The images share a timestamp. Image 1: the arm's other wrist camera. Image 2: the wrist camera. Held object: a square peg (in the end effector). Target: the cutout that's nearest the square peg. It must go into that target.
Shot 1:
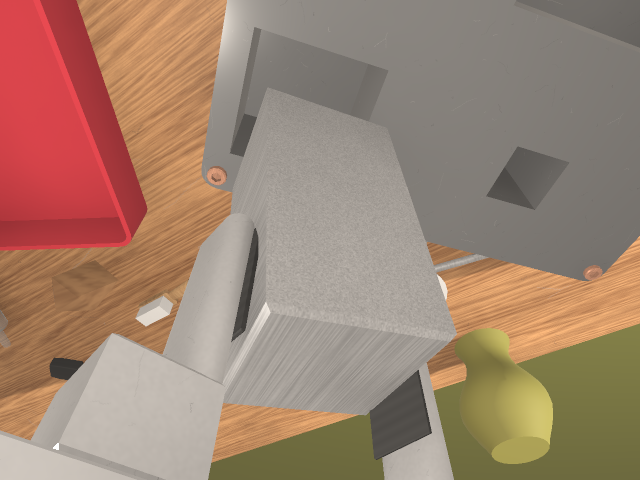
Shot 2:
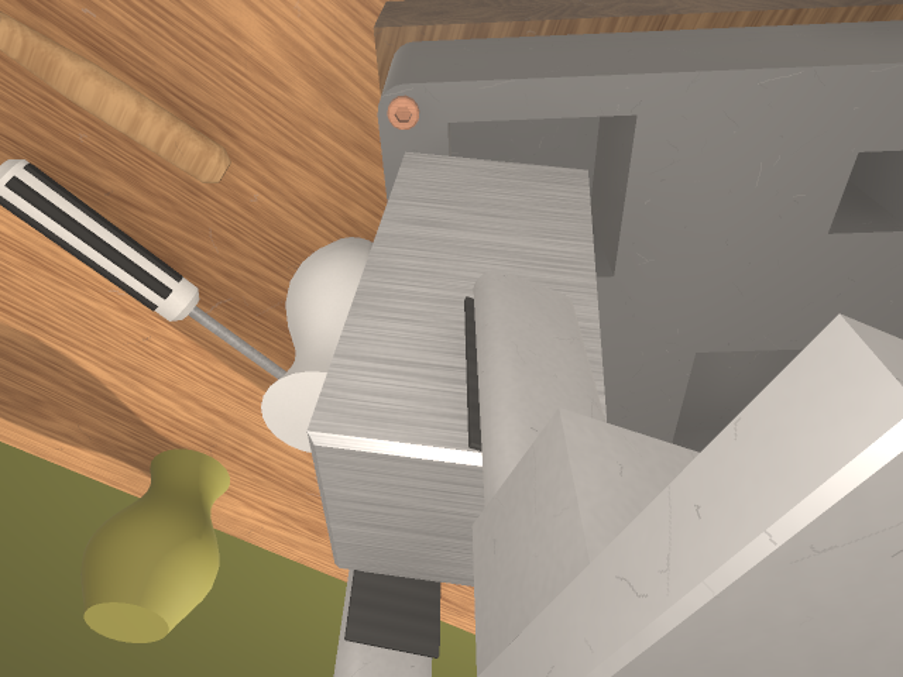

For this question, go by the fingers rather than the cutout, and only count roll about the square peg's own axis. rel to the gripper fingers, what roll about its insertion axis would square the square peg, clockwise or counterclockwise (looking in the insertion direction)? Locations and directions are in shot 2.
clockwise
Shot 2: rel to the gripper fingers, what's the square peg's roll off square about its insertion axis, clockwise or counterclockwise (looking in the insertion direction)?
counterclockwise
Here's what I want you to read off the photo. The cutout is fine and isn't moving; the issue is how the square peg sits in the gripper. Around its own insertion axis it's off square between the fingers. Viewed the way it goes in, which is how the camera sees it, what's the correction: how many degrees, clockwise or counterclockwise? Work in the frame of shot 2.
19.7 degrees clockwise
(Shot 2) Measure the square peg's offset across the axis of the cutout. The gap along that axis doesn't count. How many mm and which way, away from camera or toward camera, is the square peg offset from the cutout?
1.9 mm away from the camera.
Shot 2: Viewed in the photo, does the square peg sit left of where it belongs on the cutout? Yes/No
Yes
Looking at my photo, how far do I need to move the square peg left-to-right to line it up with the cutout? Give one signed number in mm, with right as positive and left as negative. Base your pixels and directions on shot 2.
+11.9 mm
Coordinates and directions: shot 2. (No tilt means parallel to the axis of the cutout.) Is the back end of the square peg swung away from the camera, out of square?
Yes
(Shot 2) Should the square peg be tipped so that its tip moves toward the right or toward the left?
Its tip should move toward the left.
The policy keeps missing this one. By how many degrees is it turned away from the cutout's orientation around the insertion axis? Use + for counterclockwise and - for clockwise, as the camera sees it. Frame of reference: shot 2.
-5.2°
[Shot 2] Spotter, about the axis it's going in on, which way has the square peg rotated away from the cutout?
Clockwise
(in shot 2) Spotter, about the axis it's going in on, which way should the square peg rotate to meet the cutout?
Counterclockwise
